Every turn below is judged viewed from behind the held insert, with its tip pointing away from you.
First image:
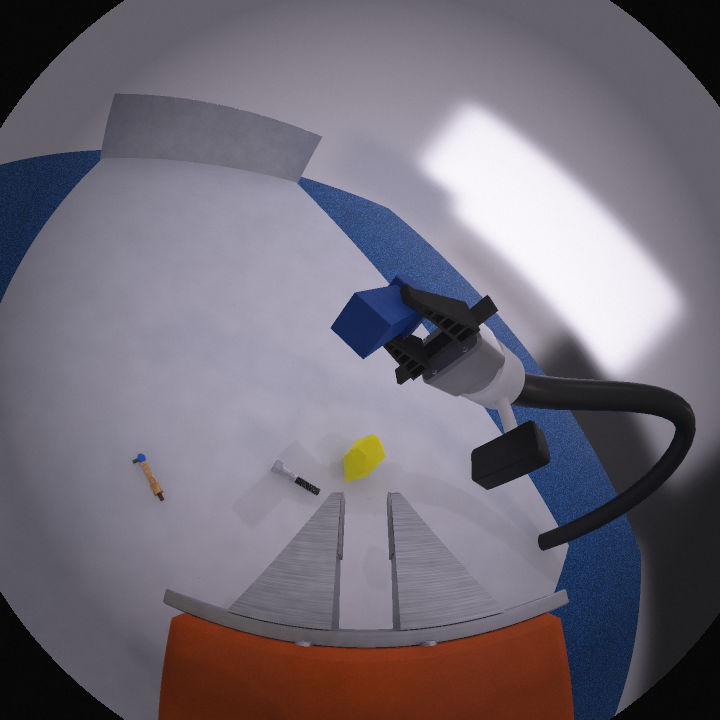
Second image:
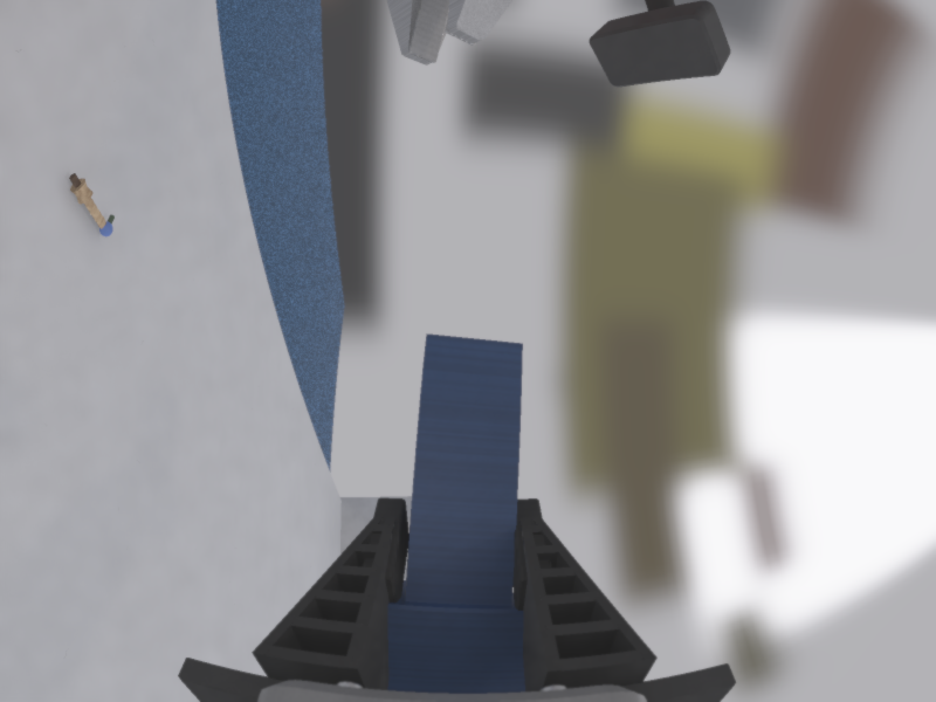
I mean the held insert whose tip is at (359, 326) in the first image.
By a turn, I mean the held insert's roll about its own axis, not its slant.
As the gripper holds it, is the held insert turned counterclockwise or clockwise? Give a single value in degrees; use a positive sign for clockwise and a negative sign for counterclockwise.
7.2

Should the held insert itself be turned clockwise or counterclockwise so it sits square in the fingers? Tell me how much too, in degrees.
counterclockwise, 7.2°
